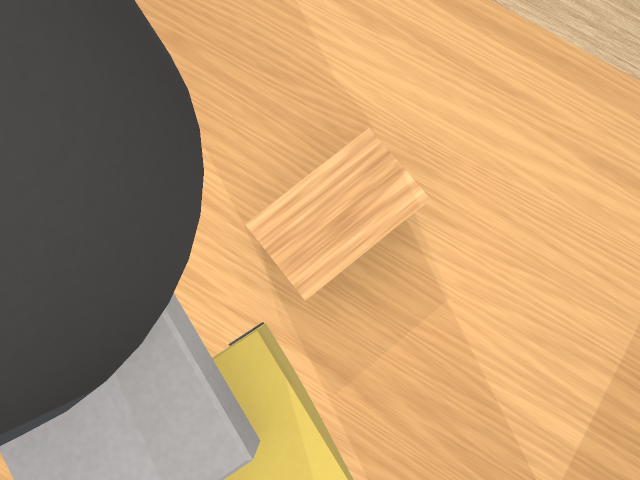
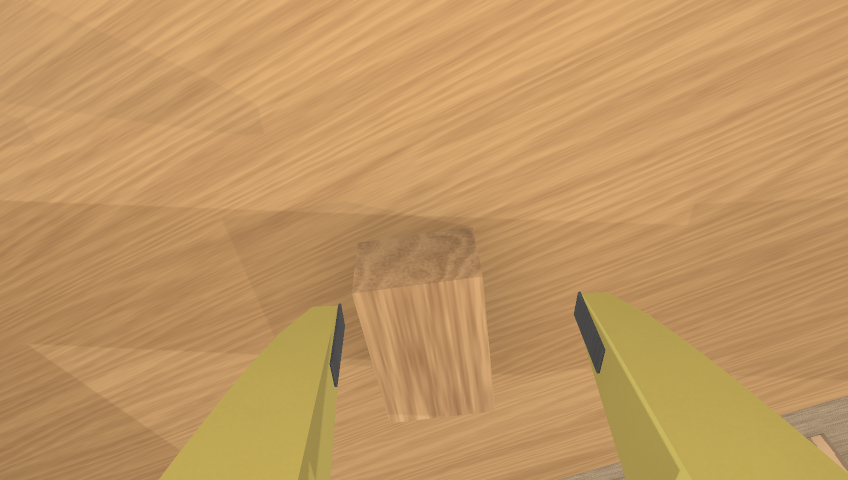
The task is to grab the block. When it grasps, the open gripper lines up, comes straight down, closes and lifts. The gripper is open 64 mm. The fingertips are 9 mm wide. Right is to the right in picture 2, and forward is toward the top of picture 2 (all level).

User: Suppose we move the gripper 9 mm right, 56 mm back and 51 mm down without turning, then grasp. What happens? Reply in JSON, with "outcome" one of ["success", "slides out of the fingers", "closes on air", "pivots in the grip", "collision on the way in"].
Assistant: {"outcome": "collision on the way in"}

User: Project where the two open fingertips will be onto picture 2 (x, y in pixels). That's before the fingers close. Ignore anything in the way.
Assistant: (387, 325) and (539, 318)

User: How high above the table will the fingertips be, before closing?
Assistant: 9 mm

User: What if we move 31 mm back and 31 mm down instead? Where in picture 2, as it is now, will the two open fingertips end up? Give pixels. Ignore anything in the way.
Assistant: (359, 317) and (536, 308)

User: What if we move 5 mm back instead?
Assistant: (345, 328) and (572, 316)

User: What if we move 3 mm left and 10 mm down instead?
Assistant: (335, 291) and (556, 280)

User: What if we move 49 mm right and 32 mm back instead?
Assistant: (509, 384) and (712, 374)
